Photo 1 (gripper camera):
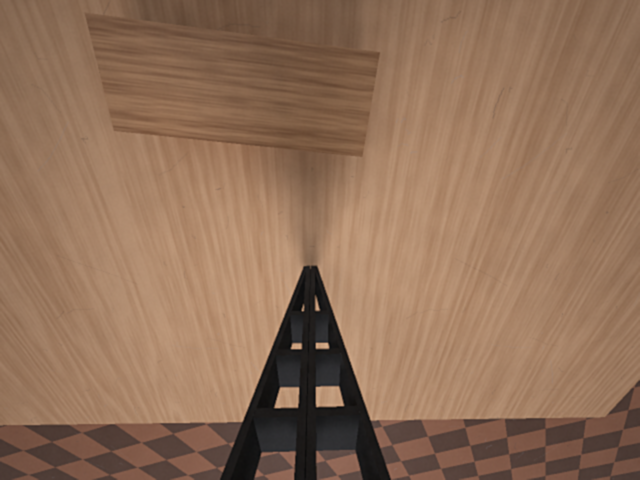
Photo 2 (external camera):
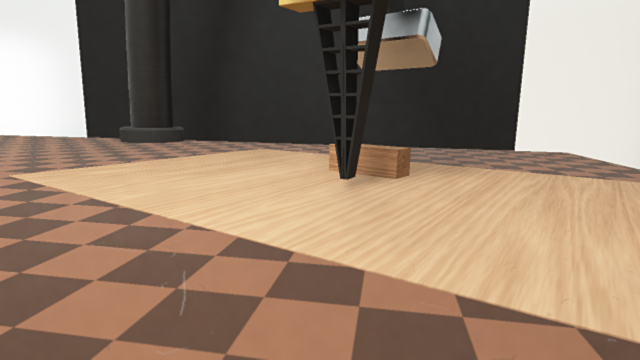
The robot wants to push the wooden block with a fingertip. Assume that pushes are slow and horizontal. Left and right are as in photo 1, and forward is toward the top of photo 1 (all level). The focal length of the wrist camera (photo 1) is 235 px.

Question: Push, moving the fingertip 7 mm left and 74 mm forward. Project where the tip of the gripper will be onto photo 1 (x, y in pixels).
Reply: (281, 54)

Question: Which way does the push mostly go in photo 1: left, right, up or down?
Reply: up

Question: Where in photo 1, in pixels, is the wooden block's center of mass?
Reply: (251, 98)

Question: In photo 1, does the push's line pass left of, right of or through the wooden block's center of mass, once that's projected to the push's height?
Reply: Right of it

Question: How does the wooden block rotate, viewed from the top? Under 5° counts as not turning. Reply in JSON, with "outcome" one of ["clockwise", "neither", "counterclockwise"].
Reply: {"outcome": "counterclockwise"}
